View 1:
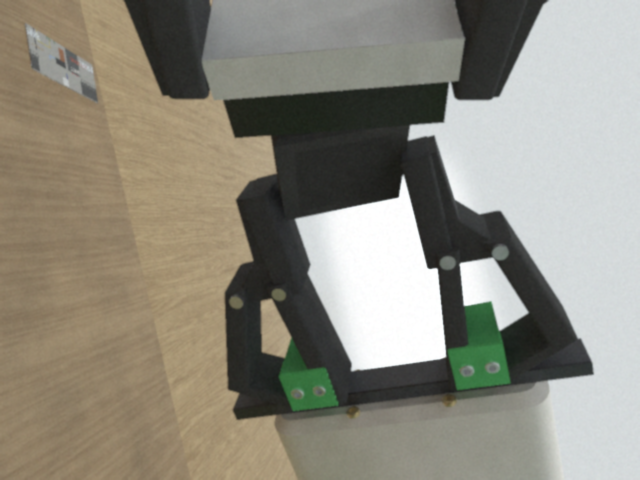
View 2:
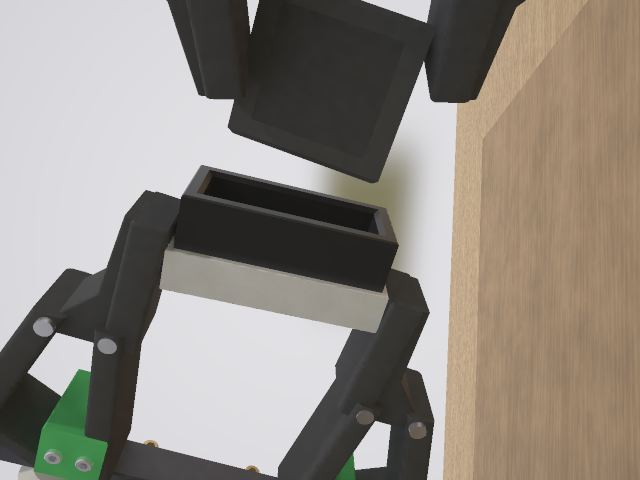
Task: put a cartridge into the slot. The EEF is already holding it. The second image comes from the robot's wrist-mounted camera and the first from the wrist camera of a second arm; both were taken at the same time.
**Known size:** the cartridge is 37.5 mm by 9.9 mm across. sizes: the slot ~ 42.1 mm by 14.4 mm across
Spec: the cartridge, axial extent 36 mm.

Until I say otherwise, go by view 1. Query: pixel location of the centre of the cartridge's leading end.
(339,118)

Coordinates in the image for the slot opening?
(336,100)

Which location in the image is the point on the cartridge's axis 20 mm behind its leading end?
(339,167)

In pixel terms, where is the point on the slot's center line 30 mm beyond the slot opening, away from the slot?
(343,179)

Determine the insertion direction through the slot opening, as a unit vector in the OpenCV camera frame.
[-0.09, -0.57, -0.82]

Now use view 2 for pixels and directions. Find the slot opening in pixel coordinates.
(294,201)

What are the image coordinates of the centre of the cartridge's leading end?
(304,155)

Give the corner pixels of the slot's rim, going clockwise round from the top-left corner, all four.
(213,172), (374,210), (381,233), (202,192)

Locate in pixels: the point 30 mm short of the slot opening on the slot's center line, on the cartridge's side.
(325,77)

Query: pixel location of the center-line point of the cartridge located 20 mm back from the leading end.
(330,73)

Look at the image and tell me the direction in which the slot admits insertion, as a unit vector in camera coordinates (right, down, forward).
[-0.25, 0.88, 0.41]

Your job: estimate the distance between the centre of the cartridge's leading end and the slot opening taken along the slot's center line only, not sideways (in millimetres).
10.5

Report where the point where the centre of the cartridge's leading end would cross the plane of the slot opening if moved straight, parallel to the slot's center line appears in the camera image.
(295,194)

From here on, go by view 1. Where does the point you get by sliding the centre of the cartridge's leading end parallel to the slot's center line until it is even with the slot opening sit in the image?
(336,87)

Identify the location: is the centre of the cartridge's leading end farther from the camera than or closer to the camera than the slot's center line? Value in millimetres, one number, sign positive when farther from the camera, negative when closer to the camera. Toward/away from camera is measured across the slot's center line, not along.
4.9

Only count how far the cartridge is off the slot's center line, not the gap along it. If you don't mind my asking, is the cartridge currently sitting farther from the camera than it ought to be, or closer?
farther

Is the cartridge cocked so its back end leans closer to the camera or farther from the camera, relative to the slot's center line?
farther

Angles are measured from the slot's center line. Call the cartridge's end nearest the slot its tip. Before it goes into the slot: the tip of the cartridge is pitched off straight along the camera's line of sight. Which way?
Toward the lens

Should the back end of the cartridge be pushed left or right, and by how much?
Right, 3°

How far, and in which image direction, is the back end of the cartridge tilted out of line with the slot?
3° to the left

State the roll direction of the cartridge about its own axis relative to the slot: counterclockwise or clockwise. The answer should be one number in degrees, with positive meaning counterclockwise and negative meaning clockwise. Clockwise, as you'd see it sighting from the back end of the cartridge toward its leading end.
-12

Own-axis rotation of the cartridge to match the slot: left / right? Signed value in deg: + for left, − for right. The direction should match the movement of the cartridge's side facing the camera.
12

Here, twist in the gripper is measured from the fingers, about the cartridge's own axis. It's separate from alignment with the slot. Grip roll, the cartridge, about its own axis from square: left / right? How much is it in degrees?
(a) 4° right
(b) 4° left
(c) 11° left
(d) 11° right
d
